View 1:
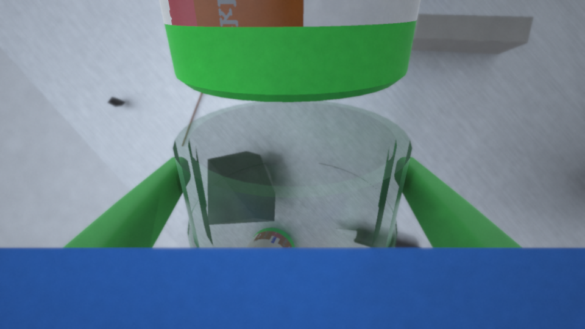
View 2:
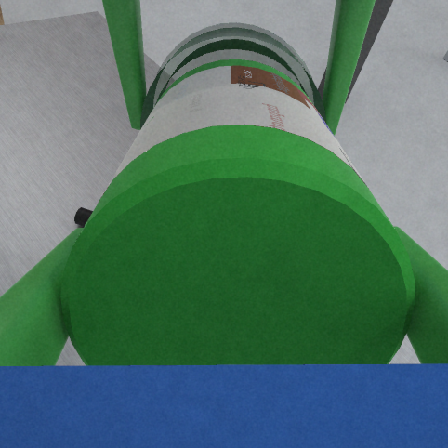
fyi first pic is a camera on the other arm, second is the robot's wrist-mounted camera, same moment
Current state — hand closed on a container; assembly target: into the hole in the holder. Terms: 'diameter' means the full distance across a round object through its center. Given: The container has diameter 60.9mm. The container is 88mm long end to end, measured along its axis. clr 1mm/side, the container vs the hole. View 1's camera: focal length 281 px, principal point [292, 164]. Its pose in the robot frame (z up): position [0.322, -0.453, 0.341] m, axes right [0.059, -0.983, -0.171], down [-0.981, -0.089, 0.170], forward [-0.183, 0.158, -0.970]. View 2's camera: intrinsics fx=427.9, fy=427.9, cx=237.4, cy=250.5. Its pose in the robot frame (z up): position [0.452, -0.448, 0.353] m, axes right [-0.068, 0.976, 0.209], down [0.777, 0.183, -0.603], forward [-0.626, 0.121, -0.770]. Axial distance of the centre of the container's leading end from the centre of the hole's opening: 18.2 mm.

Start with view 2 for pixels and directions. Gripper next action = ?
Move the container 0.8 mm away from the camera. Then slide it straight in.
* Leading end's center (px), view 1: [291, 72]
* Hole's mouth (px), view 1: [292, 131]
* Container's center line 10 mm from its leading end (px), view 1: [290, 33]
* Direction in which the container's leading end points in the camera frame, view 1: [0.01, 0.87, 0.49]
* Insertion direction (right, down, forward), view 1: [0.00, 0.87, 0.49]
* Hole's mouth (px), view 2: [233, 139]
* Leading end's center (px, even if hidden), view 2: [234, 153]
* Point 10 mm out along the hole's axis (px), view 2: [233, 148]
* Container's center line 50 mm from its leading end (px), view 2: [236, 223]
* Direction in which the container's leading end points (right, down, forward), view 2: [-0.02, -0.54, 0.84]
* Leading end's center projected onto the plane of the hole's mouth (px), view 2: [234, 137]
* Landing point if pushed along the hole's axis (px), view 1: [291, 132]
